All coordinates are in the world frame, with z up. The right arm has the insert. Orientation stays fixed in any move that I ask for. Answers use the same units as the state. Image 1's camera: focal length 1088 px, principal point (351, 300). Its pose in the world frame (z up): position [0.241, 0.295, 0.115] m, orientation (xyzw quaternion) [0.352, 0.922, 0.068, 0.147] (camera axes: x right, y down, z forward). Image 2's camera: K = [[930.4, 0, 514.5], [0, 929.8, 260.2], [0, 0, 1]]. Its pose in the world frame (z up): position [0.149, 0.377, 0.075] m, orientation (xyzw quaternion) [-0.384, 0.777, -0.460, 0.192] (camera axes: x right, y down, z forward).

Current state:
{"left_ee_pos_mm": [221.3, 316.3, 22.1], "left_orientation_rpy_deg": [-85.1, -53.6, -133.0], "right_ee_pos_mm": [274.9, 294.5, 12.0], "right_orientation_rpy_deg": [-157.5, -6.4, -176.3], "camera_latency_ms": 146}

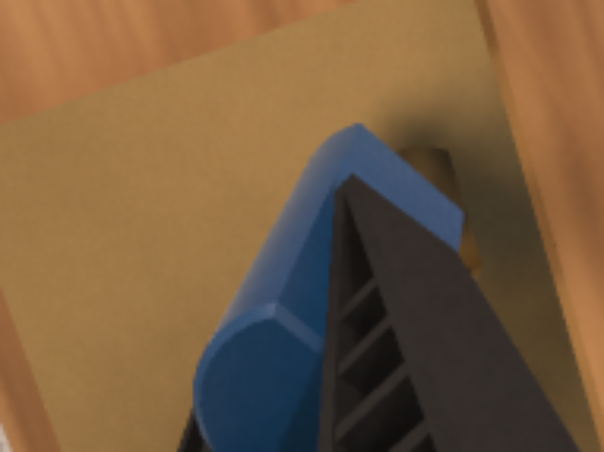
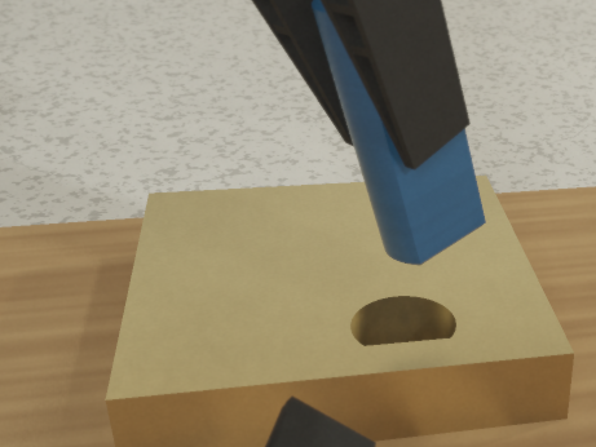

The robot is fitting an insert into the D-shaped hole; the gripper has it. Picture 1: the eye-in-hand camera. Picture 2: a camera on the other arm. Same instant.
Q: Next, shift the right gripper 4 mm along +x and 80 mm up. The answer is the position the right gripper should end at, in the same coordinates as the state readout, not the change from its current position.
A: [278.9, 294.5, 92.0]

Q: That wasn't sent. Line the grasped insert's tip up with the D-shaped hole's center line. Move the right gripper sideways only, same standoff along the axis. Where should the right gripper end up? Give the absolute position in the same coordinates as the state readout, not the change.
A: [277.4, 299.9, 12.0]
